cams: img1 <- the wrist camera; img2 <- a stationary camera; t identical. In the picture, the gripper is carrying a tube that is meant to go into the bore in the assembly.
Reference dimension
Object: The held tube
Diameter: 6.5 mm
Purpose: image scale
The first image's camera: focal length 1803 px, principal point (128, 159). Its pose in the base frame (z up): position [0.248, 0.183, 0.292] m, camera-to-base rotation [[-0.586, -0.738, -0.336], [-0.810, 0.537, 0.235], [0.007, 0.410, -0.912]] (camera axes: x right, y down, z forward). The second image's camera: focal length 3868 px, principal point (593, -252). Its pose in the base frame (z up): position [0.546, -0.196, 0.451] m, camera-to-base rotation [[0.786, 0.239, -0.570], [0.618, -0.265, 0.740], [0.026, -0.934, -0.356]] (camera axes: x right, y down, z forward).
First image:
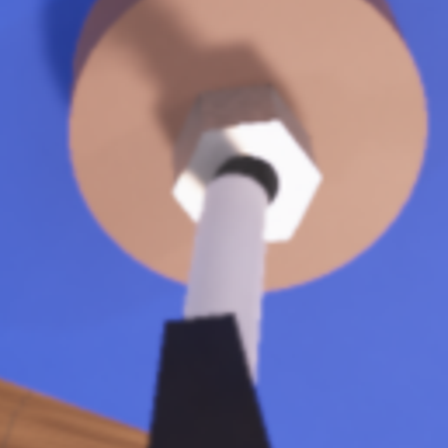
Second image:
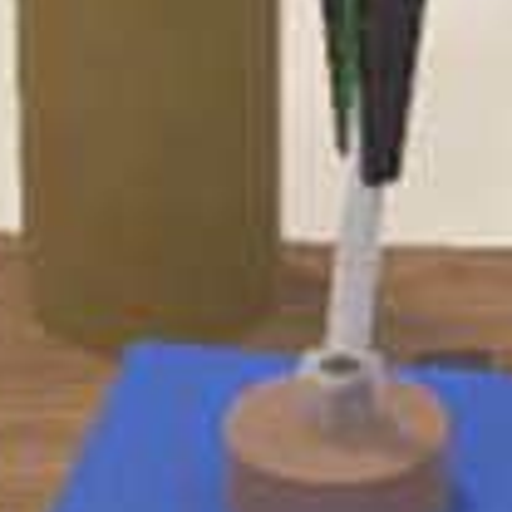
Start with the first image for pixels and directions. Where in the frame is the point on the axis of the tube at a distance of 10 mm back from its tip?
(228, 259)
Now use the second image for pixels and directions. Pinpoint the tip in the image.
(348, 341)
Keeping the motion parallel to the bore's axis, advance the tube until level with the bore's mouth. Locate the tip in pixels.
(348, 363)
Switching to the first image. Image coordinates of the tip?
(234, 205)
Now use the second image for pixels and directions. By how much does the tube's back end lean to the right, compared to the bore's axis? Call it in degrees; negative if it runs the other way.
6
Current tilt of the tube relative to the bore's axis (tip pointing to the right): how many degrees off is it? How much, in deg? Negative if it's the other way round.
-6
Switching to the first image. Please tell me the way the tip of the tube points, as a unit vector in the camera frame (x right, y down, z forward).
[0.11, -0.47, 0.88]
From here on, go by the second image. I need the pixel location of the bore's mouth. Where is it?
(339, 365)
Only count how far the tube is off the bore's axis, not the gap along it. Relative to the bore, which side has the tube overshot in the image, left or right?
Right
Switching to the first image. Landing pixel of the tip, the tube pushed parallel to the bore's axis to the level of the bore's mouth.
(231, 187)
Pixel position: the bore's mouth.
(247, 185)
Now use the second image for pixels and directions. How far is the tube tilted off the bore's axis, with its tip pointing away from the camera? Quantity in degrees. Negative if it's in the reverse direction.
-5
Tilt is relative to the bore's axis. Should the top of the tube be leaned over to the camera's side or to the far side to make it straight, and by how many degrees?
To the camera's side, 5 degrees.
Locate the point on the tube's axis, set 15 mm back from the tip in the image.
(357, 256)
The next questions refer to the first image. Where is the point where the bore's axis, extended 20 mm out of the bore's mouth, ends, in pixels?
(262, 282)
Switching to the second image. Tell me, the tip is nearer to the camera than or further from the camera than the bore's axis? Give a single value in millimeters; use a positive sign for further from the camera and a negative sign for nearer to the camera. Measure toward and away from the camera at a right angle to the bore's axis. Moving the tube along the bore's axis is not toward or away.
0.6
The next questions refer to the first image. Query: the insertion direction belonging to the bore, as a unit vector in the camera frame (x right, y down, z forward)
[-0.01, -0.41, 0.91]
